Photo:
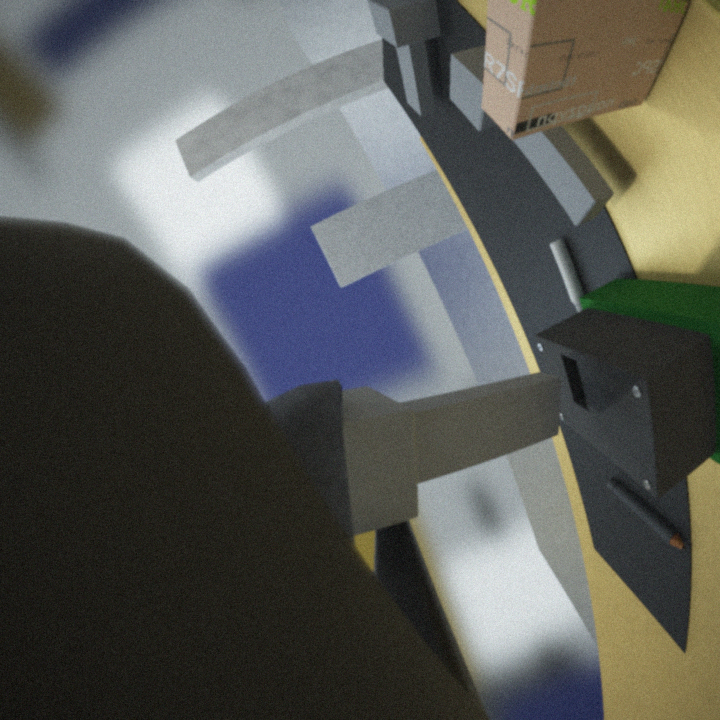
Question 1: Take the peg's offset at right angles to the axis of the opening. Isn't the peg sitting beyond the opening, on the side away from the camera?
No
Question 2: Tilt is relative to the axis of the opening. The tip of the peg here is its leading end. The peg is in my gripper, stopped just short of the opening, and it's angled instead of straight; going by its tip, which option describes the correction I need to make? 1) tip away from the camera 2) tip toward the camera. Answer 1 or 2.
2
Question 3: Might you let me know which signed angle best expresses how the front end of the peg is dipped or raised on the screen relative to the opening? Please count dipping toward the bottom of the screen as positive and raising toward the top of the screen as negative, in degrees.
+8°
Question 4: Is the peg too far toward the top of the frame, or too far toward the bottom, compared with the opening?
Too far toward the bottom
